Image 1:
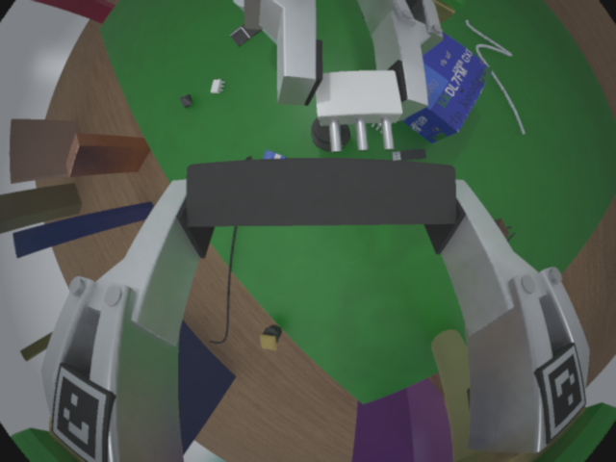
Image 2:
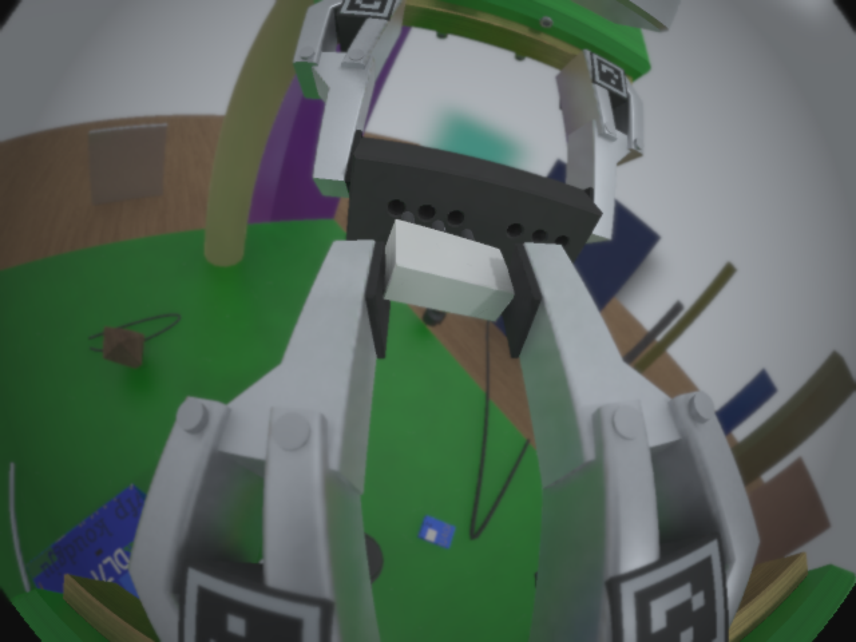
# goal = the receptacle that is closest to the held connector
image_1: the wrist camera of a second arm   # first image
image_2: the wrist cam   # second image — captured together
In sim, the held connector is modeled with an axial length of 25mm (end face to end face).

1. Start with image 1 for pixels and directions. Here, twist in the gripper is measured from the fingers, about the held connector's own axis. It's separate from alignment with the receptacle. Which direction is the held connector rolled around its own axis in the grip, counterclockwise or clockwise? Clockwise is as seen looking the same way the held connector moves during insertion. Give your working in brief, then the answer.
Across its leading end, its midline runs from (331, 152) to (393, 149)
Square in the fingers, that would run from (333, 149) to (389, 152)
So it's rolled about 21° clockwise
Answer: clockwise

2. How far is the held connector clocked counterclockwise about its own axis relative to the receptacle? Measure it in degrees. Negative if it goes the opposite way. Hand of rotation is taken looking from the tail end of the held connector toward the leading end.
-9

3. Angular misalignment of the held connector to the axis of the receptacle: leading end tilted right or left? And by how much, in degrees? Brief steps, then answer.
Leading end at (363, 150)
20 mm back along its center line: (356, 91)
If it were straight, that would be at (359, 91)
The difference has a component of 2.9 px left
At about 3.14 px/mm, that's 2.9 / 3.14 = 0.9 mm
Its tail end leans asin(0.9 / 20) = 3° that way, so its leading end points right
Answer: 3° right

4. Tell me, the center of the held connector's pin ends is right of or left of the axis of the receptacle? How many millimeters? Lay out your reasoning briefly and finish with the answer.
Leading end at (363, 150), receptacle at (372, 167)
Gap along the axis ≈ 5.0 mm
Pushed straight in, it lands at (363, 167)
Its miss has a component of 9.0 px left
Scale that way ≈ 3.33 px/mm
Offset = 9.0 / 3.33 = 2.7 mm
Answer: 2.7 mm left

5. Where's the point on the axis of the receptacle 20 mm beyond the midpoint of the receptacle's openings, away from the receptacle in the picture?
(369, 105)

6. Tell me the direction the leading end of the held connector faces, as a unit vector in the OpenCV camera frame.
[0.06, 0.99, 0.09]

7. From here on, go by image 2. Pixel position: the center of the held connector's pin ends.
(437, 225)

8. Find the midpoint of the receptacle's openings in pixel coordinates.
(426, 213)

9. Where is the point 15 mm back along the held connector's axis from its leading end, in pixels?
(445, 262)

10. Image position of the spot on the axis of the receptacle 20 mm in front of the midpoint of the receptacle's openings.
(429, 260)

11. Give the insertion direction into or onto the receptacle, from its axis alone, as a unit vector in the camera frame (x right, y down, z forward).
[-0.03, -0.74, 0.68]

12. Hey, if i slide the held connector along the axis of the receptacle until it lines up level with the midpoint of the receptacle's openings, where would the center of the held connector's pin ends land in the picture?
(436, 215)

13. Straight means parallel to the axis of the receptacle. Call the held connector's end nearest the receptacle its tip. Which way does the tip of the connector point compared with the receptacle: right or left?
Left

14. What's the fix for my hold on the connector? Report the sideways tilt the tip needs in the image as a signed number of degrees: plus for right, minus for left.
3°

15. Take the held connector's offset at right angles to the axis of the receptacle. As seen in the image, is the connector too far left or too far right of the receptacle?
Too far right

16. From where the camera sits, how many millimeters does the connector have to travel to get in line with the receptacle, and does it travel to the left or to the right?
2.7 mm, to the left
